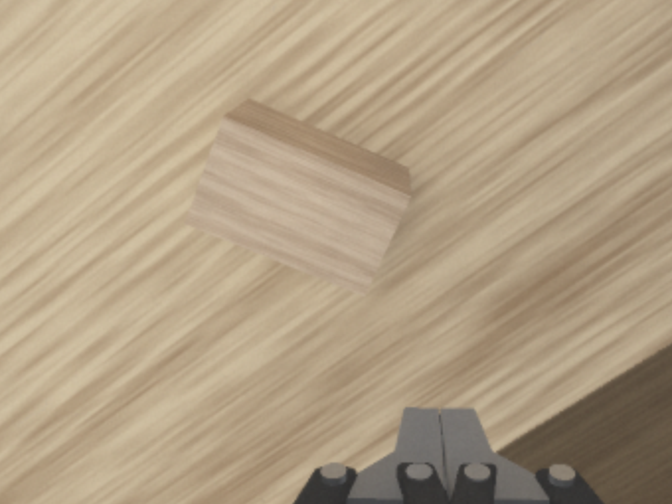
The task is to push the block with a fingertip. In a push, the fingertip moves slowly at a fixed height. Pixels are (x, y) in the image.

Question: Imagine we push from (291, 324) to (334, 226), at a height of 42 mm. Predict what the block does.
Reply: It slides, and turns counterclockwise by about 30° (seen from above).
